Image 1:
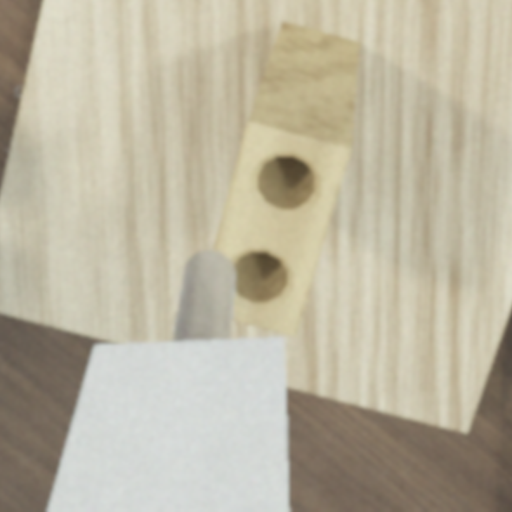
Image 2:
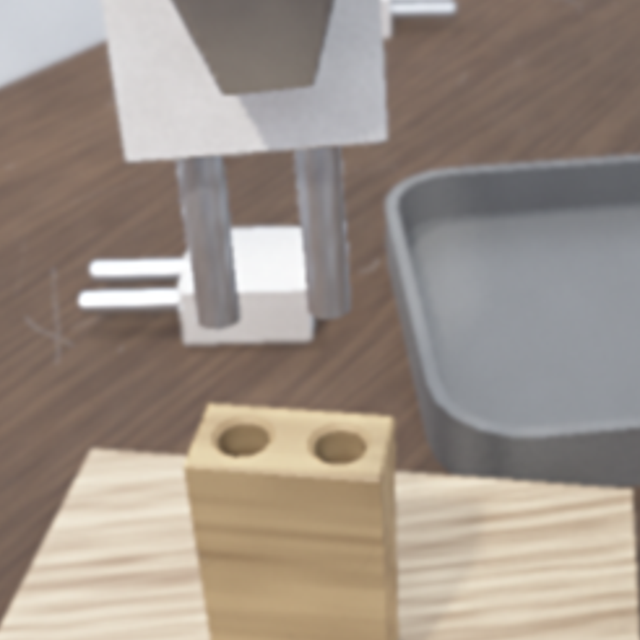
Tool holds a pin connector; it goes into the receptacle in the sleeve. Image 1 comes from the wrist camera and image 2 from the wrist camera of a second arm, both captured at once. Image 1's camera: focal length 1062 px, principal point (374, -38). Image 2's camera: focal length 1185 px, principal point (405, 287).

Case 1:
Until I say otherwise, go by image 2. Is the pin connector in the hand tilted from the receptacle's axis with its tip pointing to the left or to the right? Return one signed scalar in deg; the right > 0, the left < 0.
0.4

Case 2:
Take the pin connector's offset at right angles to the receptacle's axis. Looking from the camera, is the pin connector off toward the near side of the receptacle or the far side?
Near side

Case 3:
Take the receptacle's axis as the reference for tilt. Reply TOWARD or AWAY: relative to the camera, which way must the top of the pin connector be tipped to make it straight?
TOWARD

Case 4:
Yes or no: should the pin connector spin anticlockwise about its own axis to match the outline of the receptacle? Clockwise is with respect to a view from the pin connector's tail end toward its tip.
no

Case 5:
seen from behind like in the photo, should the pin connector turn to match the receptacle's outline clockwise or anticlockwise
clockwise
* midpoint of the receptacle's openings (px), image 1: (271, 233)
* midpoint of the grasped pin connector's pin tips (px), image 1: (210, 333)
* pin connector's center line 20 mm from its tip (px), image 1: (195, 482)
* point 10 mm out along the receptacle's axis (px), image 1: (261, 278)
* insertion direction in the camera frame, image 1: [0.01, -0.21, 0.98]
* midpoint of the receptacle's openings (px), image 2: (291, 439)
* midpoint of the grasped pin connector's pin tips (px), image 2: (274, 313)
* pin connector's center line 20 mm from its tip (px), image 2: (257, 142)
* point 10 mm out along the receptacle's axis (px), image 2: (285, 375)
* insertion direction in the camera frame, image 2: [0.01, 0.83, 0.55]
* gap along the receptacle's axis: 21 mm
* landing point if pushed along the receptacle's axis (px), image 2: (287, 459)
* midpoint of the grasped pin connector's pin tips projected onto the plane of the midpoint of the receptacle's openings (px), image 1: (240, 227)

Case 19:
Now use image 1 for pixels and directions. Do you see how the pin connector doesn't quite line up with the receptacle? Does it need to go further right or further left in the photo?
It needs to go further right.

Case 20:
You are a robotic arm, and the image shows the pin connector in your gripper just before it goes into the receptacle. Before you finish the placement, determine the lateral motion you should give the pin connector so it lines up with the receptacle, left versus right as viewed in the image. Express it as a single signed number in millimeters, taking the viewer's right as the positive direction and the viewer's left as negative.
+4 mm
